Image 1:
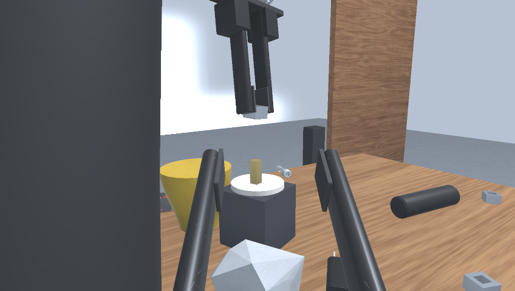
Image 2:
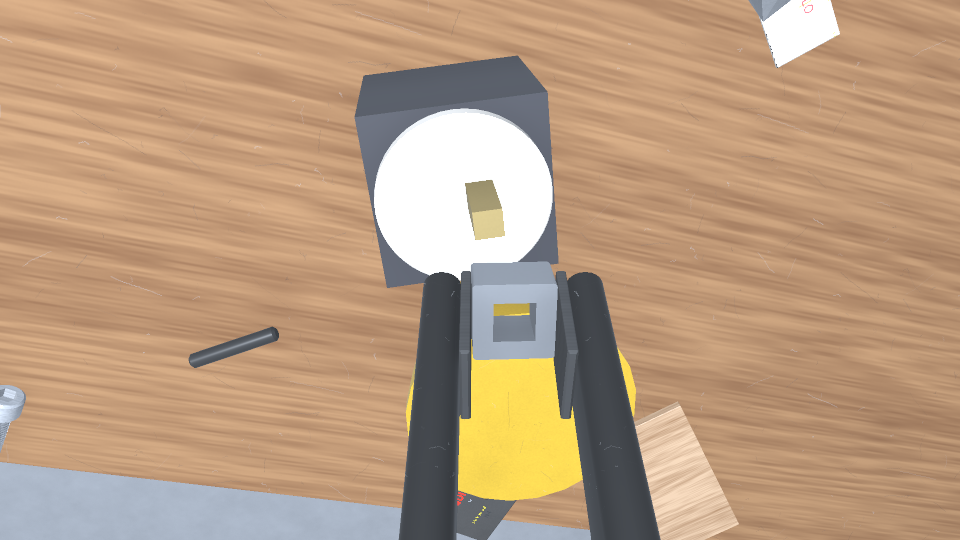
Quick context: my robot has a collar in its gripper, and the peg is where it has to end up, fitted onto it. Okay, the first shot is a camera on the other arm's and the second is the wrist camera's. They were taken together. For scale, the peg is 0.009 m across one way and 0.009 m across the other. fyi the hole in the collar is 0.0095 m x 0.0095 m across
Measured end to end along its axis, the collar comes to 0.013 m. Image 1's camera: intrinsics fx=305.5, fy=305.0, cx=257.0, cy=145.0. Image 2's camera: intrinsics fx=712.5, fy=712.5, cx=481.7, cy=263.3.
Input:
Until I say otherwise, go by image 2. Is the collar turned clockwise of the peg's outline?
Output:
Yes.
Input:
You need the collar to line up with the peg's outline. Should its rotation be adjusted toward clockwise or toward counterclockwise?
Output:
It should be adjusted toward counterclockwise.
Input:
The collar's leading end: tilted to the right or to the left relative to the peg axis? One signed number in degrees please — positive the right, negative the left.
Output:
2
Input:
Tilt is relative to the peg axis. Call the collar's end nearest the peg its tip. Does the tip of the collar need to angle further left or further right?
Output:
Further left
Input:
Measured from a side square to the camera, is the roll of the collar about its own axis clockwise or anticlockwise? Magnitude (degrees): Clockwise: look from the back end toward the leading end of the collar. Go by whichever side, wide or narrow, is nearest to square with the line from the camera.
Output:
10 deg clockwise
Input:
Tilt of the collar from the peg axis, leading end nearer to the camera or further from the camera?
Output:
further
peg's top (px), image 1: (255, 160)
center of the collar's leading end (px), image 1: (255, 118)
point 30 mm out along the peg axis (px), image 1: (255, 132)
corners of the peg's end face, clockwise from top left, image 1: (249, 160), (254, 158), (261, 159), (256, 161)
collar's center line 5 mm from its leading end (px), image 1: (255, 113)
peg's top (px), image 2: (488, 224)
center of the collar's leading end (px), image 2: (509, 297)
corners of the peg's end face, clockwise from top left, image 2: (472, 212), (502, 208), (505, 236), (475, 240)
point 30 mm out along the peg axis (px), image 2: (501, 270)
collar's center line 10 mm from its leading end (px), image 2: (513, 317)
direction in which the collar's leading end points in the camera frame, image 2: [-0.05, -0.39, 0.92]
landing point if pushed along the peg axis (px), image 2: (488, 224)
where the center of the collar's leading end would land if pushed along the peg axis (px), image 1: (255, 160)
